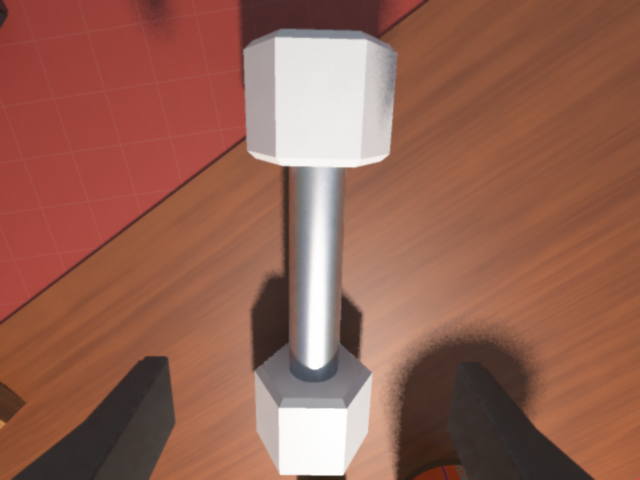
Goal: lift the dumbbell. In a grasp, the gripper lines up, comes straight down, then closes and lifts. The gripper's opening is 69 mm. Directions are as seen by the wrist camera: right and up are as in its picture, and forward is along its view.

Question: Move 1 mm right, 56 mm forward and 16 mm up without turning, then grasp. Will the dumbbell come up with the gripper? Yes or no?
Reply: No
